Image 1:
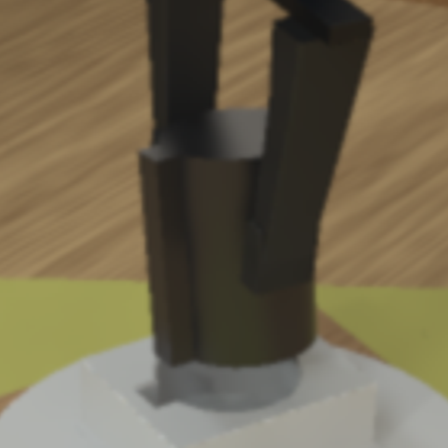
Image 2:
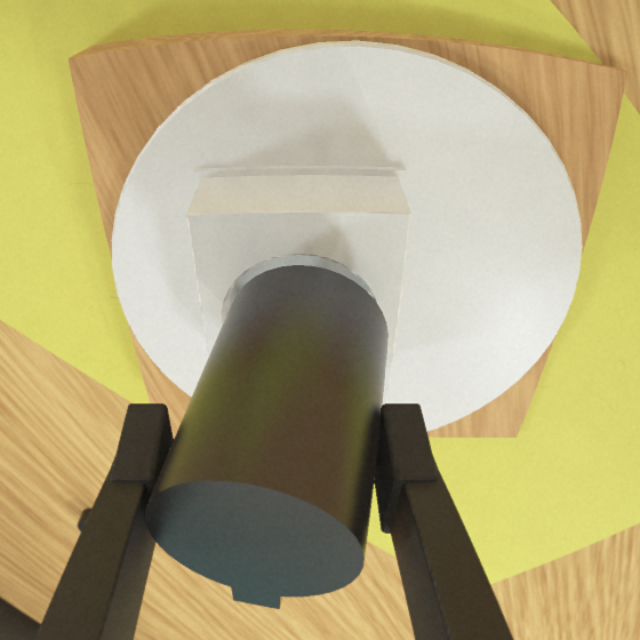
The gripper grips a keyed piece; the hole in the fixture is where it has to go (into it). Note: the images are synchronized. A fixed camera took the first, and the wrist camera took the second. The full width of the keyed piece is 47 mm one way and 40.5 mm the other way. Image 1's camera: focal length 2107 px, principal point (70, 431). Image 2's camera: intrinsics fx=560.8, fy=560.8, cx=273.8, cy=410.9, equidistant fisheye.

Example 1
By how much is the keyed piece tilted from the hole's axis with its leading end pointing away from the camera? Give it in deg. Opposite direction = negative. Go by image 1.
-7
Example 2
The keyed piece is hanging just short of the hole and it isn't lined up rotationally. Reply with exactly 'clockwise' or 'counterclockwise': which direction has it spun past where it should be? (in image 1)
clockwise
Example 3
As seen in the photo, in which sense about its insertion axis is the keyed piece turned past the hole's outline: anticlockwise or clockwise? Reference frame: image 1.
clockwise
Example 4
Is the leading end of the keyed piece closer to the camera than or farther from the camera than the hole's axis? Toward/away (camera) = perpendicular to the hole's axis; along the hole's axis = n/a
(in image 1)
Farther
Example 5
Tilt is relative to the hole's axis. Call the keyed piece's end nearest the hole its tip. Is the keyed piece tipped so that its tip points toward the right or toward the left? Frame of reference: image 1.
Its tip points toward the right.
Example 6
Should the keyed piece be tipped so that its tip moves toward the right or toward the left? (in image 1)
Its tip should move toward the left.
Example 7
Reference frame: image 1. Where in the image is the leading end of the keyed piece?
(245, 336)
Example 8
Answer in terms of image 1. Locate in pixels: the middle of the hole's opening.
(227, 370)
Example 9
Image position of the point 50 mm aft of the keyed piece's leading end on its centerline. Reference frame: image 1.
(236, 170)
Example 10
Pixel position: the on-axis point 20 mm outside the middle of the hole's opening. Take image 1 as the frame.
(229, 310)
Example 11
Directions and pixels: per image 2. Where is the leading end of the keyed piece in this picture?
(307, 333)
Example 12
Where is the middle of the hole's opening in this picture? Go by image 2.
(300, 321)
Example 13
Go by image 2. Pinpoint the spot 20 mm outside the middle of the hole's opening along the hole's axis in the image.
(298, 371)
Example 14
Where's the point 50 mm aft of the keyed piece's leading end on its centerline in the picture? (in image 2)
(264, 499)
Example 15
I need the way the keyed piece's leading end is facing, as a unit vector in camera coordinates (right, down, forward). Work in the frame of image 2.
[0.20, -0.72, 0.66]
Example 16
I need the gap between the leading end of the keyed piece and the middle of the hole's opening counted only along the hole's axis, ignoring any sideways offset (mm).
11.0 mm
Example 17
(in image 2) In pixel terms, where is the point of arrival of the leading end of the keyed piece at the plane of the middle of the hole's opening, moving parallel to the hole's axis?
(307, 307)
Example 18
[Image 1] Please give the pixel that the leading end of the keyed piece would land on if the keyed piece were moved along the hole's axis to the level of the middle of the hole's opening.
(244, 369)
